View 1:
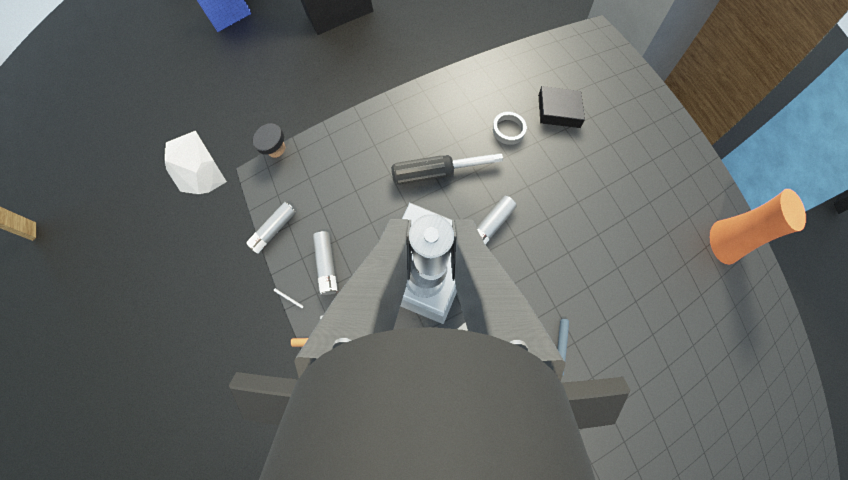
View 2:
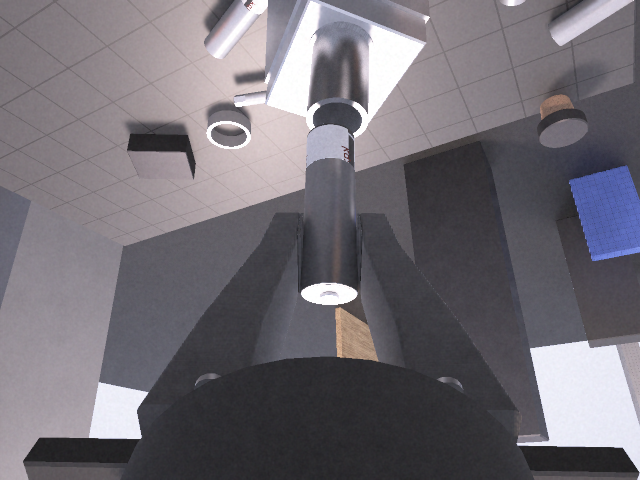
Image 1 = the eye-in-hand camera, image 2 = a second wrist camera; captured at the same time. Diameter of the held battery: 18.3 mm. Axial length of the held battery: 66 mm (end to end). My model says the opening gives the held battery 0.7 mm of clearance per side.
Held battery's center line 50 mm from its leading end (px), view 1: x=431, y=244
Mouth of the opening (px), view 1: x=426, y=267
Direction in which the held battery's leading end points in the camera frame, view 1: [0.02, 0.24, 0.97]
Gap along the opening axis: 9 mm
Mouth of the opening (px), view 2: x=337, y=120
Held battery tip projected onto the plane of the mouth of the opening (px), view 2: x=331, y=121
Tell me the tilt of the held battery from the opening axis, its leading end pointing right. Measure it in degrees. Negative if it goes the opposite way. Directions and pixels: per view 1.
2
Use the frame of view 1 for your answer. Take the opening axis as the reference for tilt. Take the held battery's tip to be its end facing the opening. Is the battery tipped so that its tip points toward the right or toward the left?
Its tip points toward the right.
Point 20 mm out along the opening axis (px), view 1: x=428, y=261
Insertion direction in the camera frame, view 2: [0.06, -0.87, 0.48]
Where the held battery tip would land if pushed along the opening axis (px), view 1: x=430, y=266
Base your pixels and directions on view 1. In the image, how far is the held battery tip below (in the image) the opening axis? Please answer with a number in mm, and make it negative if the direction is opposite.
-1
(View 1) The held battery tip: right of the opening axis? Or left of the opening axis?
Right
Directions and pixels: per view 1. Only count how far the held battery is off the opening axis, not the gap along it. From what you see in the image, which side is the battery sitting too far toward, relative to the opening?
The right
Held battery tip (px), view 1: x=431, y=264
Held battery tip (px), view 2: x=330, y=138
